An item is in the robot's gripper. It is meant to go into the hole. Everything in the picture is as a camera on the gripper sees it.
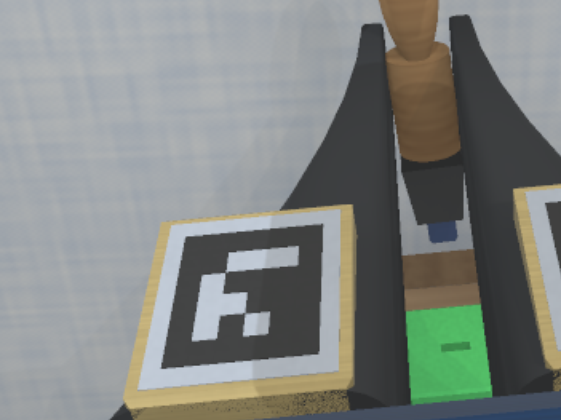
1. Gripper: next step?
Swing the item's rear end 2 degrees to the right and 3 degrees nearer to the camera, pivoting on its tip. Move the item 5.8 mm nearer to the camera. Then guide it straight in.

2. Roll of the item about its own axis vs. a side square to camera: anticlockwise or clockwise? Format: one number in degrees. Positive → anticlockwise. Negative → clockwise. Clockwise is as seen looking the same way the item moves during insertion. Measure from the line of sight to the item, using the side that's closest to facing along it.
-2

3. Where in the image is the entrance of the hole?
(455, 346)

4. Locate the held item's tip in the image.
(443, 239)

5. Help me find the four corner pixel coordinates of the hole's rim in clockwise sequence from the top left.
(440, 344), (469, 341), (470, 349), (441, 352)

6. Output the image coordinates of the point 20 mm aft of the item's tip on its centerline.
(428, 132)

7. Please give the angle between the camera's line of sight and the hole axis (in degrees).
35

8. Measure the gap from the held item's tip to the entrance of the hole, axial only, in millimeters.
16.1

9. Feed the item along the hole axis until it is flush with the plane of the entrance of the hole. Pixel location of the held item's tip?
(450, 312)
